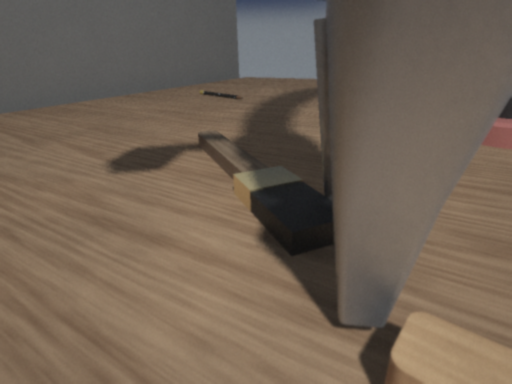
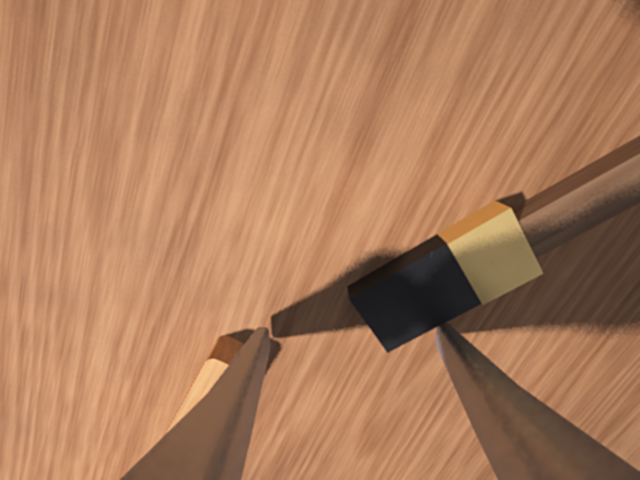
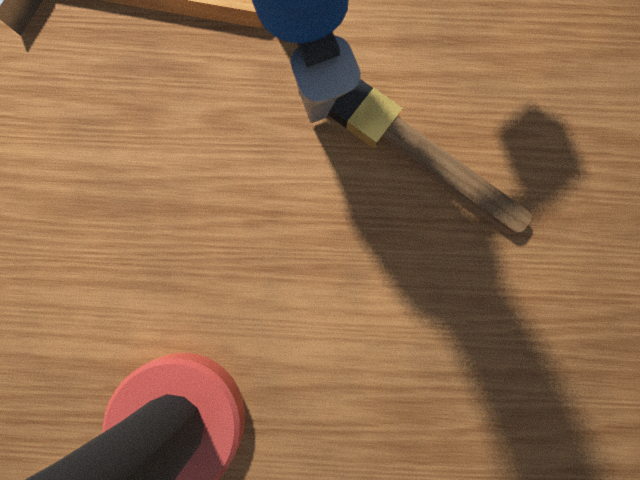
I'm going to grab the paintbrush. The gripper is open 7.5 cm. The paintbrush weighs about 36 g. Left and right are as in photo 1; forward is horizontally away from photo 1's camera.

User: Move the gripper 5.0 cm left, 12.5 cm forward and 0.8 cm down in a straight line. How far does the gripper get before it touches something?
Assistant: About 4.2 cm
